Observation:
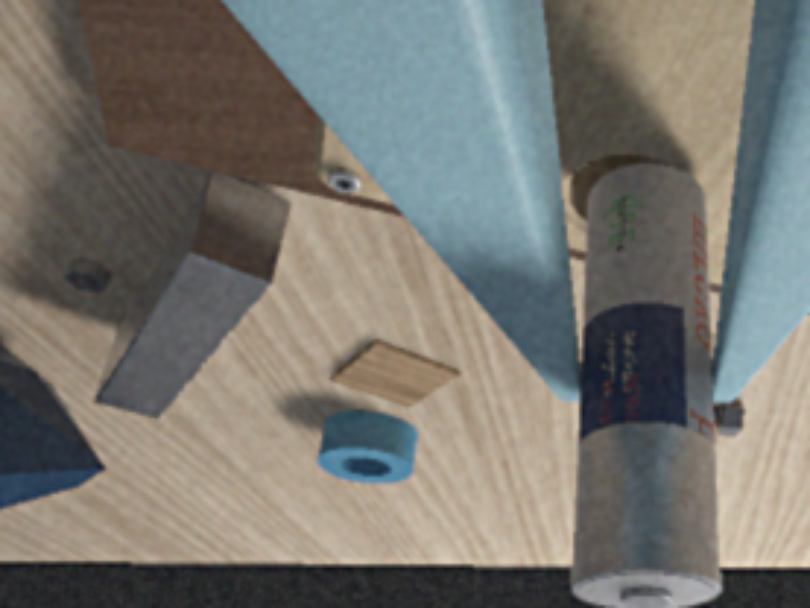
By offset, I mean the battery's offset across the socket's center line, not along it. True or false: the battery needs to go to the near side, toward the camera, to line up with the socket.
False
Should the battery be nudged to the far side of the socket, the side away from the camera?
Yes
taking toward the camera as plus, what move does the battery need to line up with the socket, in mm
-3.1 mm
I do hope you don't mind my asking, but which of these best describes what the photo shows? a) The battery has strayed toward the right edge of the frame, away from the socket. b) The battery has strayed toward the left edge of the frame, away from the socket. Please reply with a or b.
a
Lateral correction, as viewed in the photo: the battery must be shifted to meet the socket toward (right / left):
Left
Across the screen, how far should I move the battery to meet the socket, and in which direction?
3.6 mm to the left
